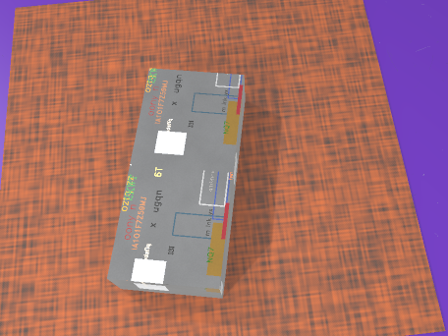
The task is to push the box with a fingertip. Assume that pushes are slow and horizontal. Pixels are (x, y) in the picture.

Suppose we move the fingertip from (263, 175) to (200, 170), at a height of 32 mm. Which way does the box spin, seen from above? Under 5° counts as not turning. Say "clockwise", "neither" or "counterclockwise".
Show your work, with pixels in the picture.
In the picture, it goes mostly left.
The center of mass is at (184, 178). Projected to the push's height, it's at (182, 171).
The push's line passes through the center of mass.
Pushing left, through the center of mass, slides it with almost no turn.
Answer: neither
